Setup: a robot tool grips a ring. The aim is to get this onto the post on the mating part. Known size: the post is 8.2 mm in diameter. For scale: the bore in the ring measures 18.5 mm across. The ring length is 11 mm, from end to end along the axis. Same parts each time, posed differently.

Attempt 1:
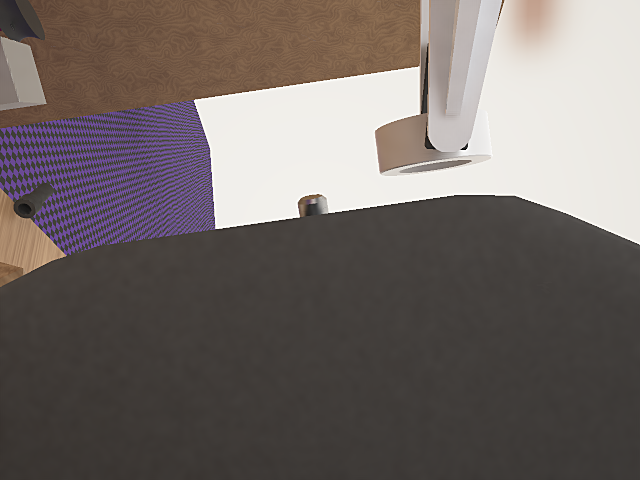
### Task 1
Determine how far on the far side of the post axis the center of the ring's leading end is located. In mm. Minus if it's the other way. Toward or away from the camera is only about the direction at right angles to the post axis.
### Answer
-2
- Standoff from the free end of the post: 4 mm

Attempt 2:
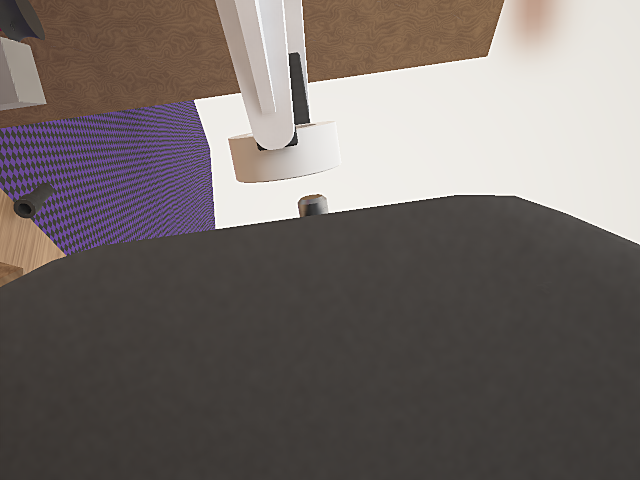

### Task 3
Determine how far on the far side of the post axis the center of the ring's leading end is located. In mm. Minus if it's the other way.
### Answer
0
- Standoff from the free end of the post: 8 mm

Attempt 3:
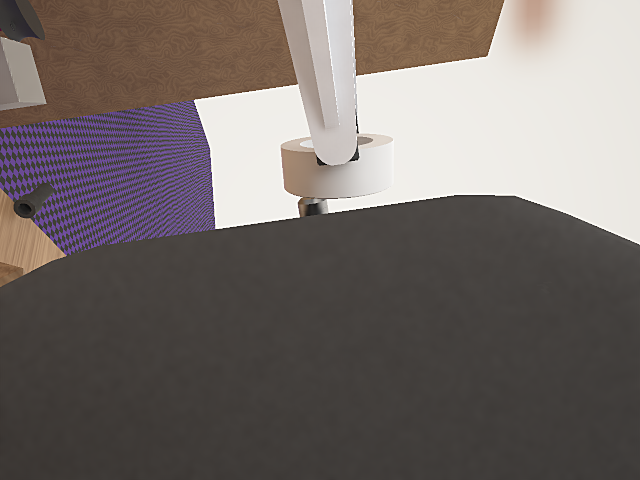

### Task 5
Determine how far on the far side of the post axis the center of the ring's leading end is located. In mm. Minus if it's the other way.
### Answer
-5
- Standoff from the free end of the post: 3 mm

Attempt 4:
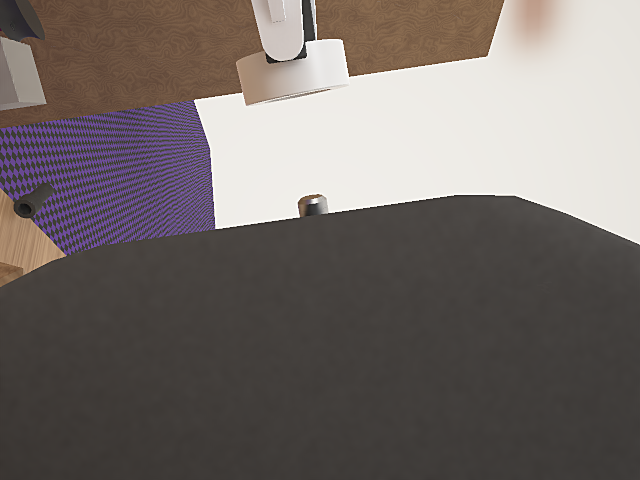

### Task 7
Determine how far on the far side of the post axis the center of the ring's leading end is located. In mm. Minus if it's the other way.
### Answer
5
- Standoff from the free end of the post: 27 mm

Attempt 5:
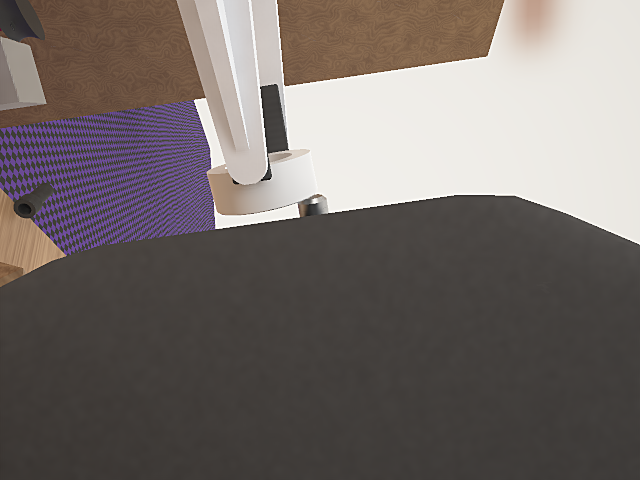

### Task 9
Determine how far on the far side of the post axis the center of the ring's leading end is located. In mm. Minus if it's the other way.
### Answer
3
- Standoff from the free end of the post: 1 mm

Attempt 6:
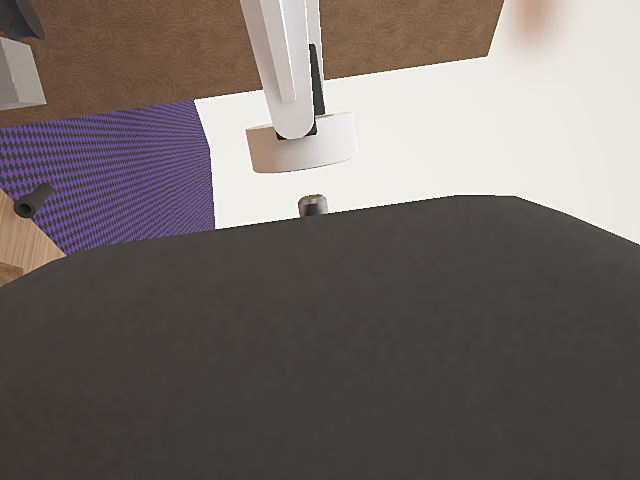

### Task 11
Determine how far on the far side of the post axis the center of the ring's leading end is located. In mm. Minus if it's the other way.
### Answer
0
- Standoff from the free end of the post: 10 mm

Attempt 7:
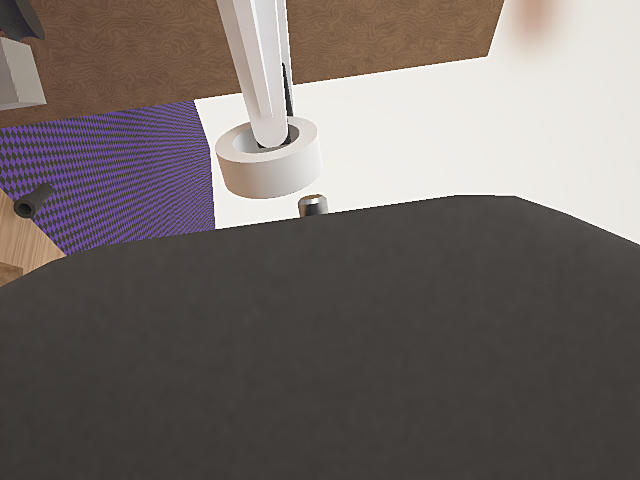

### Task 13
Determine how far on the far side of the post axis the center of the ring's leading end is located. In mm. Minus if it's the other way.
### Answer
9
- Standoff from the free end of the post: 7 mm

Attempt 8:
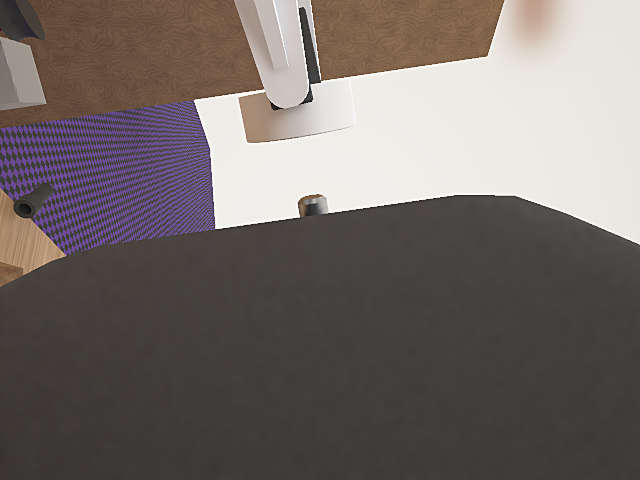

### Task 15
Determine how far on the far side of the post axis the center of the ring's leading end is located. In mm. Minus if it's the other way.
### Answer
-3
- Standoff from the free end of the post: 17 mm
